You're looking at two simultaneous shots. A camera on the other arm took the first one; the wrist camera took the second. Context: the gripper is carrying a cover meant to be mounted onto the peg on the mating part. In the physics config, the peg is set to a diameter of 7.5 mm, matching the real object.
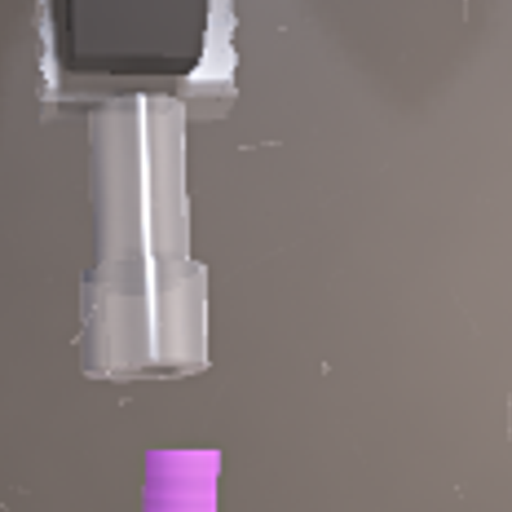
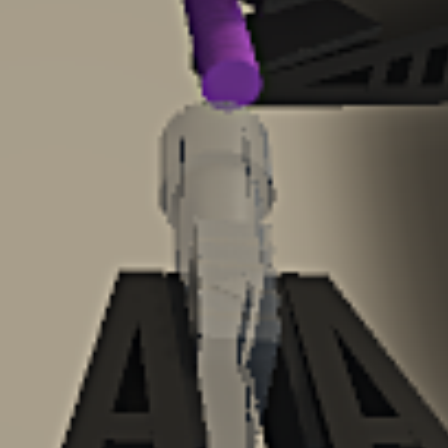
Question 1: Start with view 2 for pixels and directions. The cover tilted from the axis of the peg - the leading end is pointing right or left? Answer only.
Right

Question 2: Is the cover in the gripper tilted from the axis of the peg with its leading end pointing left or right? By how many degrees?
5° right

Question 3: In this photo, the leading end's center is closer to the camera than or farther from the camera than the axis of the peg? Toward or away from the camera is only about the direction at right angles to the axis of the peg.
Farther

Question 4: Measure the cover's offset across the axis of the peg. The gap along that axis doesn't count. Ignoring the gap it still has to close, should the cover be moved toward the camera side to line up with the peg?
Yes

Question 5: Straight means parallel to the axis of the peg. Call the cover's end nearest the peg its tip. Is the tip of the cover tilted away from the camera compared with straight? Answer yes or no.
no

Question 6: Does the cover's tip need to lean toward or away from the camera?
It needs to lean away from the camera.
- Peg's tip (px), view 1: [181, 450]
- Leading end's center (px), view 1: [145, 372]
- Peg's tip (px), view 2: [231, 85]
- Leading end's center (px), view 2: [214, 144]
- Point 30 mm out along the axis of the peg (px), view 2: [266, 227]
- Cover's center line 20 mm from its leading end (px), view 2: [219, 250]
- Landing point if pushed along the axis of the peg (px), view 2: [206, 110]
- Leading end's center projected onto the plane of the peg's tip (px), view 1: [142, 449]
